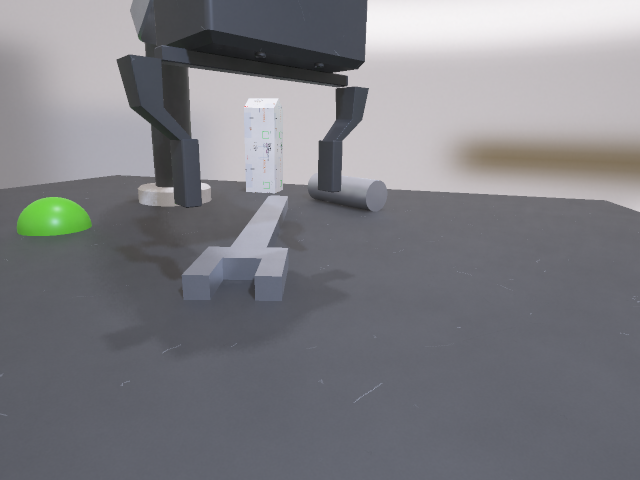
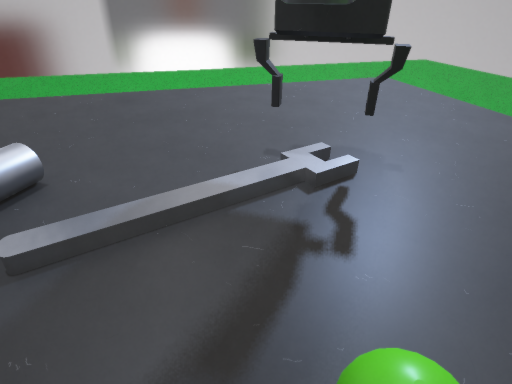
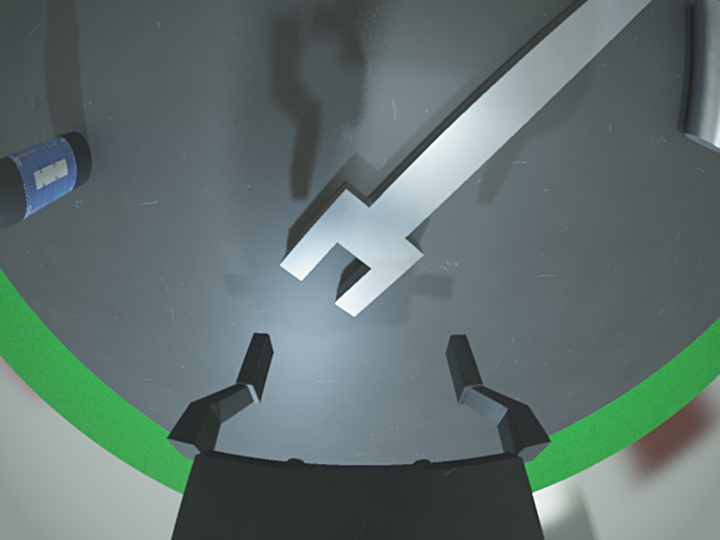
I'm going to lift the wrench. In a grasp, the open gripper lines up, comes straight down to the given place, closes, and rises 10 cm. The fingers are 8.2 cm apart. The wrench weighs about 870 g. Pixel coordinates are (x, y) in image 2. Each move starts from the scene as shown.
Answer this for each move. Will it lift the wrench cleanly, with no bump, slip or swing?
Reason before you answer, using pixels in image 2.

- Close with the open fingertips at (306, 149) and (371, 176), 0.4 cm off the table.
Way in: clear.
The fingers overlap it by 1.0 cm from their tips.
Width at the pads: 5.4 cm
Once gripped, the pads press on it head-on.
Weight: about 870 g
Center of mass: (227, 190), 12.5 cm horizontally from the middle of where it's gripped
That's more twist than the pads can resist.
Answer: No.

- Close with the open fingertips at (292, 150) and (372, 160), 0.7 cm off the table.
Way in: clear.
The fingers overlap it by 0.7 cm from their tips.
Width at the pads: 2.2 cm
Once gripped, the pads press on it about 20° from head-on.
Weight: about 870 g
Center of mass: (227, 190), 11.8 cm horizontally from the middle of where it's gripped
That's more twist than the pads can resist.
Answer: No.
